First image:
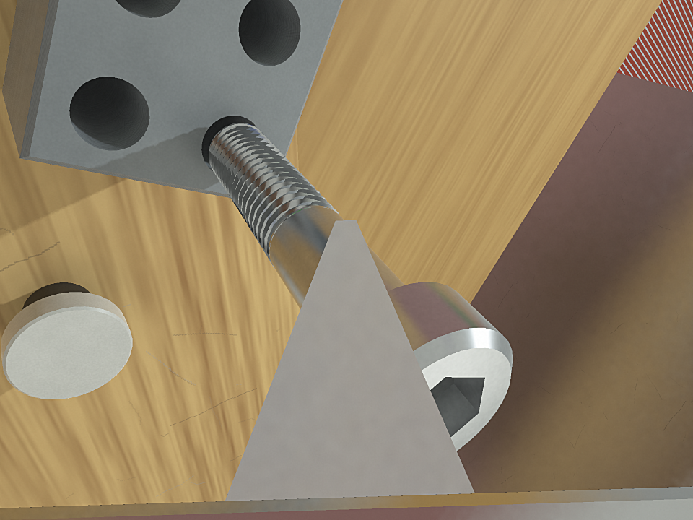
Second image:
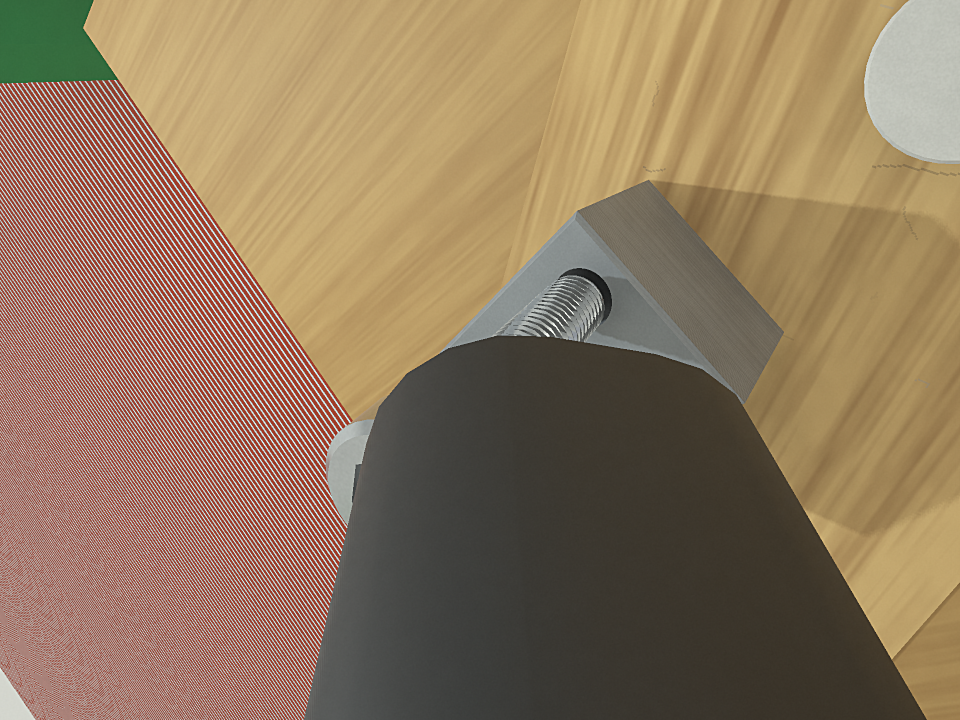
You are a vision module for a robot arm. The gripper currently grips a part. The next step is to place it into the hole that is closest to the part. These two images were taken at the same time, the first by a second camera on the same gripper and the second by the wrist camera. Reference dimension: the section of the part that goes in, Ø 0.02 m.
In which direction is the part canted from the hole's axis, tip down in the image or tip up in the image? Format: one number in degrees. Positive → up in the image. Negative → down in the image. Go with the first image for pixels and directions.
0
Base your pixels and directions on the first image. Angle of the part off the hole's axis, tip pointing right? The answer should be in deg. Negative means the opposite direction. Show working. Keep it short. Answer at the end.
Tip at [238, 152]
50 mm back along its center line: [297, 228]
If it were straight, that would be at [318, 222]
The difference has a component of 21.4 px left
At about 3.77 px/mm, that's 21.4 / 3.77 = 5.7 mm
Its tail end leans asin(5.7 / 50) = 7° that way, so its tip points right
Answer: 7
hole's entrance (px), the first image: [232, 146]
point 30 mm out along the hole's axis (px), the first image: [273, 182]
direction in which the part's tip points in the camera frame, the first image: [-0.44, -0.52, 0.73]
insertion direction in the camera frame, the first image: [-0.54, -0.49, 0.69]
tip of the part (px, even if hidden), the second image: [574, 304]
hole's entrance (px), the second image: [581, 299]
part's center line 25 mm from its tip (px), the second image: [547, 333]
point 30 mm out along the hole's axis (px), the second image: [539, 328]
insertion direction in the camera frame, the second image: [0.52, -0.34, 0.78]
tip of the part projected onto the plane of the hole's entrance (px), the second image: [581, 299]
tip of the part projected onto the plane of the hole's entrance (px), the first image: [232, 146]
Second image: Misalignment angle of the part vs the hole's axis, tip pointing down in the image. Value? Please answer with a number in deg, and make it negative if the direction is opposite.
-2
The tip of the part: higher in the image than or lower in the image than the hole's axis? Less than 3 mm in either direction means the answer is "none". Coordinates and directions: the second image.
none
